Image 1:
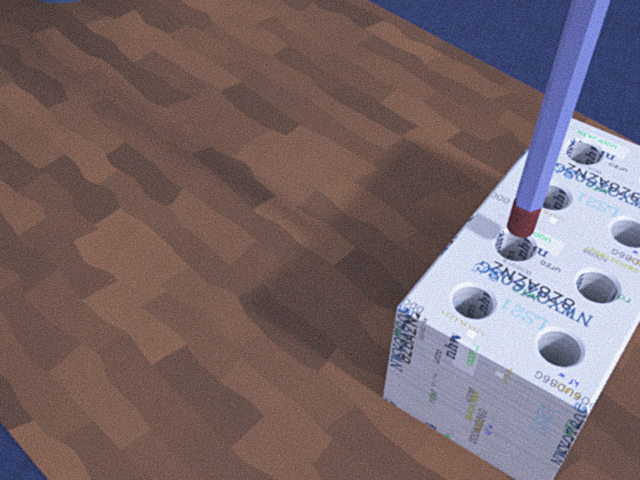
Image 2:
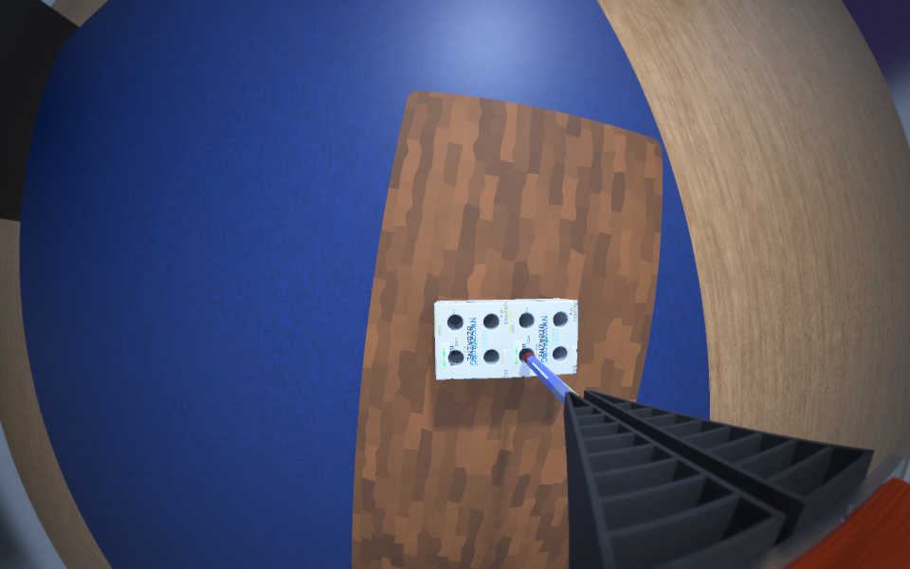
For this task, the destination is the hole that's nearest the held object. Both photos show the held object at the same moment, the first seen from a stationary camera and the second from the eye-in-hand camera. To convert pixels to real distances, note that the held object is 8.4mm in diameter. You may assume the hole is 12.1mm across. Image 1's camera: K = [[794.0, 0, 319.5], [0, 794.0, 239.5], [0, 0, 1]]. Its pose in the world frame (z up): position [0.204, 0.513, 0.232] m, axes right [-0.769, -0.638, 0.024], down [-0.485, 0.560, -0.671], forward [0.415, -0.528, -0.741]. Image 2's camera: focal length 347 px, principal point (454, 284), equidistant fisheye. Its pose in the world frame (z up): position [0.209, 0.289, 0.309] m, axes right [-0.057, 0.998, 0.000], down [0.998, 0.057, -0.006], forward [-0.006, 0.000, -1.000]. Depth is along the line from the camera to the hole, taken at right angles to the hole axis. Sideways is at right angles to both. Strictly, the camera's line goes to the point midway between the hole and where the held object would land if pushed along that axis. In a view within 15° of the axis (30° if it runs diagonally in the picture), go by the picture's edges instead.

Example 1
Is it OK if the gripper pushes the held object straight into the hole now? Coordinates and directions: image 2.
Yes. It's lined up and straight, so guide it straight in.
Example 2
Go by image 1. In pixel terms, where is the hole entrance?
(514, 244)
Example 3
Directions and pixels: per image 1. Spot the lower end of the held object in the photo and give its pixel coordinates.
(519, 229)
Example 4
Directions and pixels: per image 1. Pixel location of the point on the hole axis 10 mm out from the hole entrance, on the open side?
(521, 222)
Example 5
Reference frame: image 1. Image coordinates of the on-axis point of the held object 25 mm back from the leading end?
(538, 168)
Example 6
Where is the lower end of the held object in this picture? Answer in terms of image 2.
(528, 357)
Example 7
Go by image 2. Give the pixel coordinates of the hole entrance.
(526, 356)
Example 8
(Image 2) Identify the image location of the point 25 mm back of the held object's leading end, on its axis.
(535, 365)
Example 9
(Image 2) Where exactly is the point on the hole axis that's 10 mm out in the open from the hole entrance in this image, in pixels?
(529, 358)
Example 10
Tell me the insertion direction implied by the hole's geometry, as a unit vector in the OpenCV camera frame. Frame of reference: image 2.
[0.00, 0.01, 1.00]
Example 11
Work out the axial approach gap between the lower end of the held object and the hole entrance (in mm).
6.8
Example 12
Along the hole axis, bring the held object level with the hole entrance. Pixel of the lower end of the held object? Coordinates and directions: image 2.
(526, 356)
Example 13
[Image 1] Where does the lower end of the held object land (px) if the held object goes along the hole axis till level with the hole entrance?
(515, 244)
